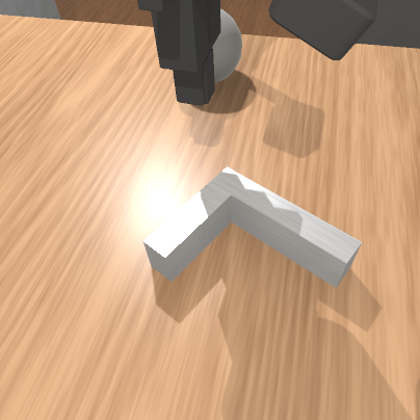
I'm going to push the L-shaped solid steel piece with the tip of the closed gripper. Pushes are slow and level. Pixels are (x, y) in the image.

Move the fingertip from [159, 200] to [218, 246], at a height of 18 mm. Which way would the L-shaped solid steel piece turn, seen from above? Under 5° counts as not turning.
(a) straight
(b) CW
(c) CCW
c

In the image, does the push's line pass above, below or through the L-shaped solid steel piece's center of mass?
Below it

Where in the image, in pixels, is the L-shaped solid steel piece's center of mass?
[245, 226]

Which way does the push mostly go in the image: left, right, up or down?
right
